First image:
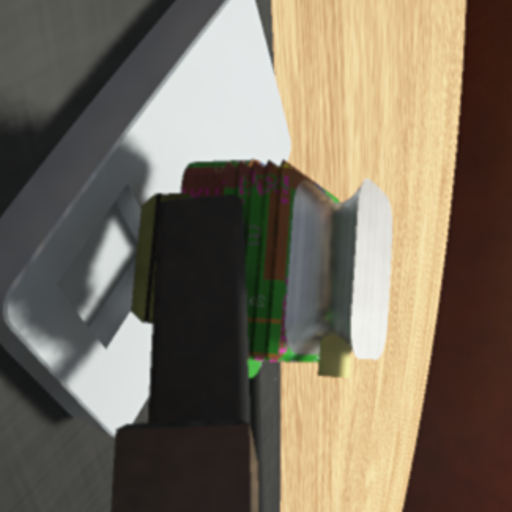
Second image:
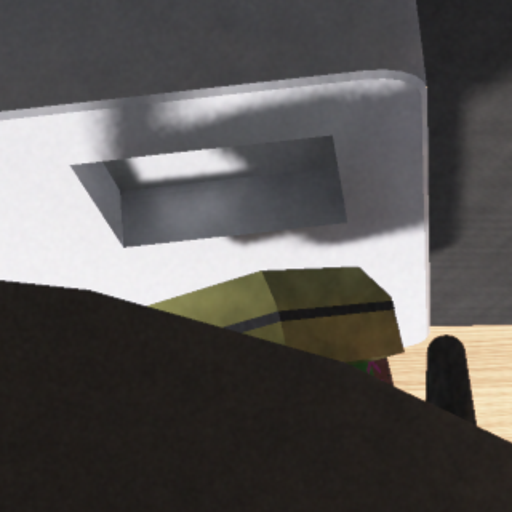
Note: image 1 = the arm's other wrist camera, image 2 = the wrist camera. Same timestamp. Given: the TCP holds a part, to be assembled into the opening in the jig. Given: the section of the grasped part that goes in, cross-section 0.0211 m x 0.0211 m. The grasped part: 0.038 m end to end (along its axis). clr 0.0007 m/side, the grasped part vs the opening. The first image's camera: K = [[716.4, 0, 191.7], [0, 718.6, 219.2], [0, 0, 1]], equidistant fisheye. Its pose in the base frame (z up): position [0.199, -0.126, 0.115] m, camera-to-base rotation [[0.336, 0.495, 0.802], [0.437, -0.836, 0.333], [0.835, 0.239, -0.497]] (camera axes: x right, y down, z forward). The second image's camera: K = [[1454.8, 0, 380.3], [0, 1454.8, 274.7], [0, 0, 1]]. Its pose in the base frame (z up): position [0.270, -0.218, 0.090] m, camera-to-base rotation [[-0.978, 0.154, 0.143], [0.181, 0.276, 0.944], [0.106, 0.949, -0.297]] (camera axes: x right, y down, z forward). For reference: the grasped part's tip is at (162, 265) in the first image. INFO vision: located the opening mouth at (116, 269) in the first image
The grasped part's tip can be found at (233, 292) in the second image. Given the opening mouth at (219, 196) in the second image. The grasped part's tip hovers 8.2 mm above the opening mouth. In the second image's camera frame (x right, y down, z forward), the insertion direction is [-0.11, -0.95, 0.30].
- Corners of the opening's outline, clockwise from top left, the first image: (127, 183), (165, 256), (106, 349), (56, 284)
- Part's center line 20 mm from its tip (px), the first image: (267, 269)
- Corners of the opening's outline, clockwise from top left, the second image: (69, 164), (332, 135), (347, 222), (123, 247)
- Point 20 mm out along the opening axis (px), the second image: (236, 408)
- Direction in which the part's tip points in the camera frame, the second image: [-0.24, -0.97, 0.09]
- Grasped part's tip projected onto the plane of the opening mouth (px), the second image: (226, 209)
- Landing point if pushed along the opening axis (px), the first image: (126, 253)
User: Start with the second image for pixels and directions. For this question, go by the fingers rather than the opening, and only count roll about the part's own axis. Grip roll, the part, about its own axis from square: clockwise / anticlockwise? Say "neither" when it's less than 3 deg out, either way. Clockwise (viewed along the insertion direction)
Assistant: Anticlockwise
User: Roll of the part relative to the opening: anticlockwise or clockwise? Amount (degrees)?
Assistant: 28 deg anticlockwise
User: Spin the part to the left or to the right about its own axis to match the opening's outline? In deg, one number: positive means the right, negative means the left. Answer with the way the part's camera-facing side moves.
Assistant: 28
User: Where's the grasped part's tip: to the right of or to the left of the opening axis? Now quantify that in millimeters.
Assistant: 0.6 mm right
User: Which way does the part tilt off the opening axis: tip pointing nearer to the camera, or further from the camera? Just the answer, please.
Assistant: Nearer
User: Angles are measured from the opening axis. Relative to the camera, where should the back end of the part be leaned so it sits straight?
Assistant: Toward the camera
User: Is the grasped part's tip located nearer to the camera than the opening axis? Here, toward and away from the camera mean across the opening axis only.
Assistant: No
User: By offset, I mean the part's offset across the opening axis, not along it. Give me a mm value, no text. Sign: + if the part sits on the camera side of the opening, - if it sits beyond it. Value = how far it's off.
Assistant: -3.6
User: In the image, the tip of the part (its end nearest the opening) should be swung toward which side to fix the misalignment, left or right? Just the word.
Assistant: right
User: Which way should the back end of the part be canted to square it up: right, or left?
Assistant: It should be canted left.
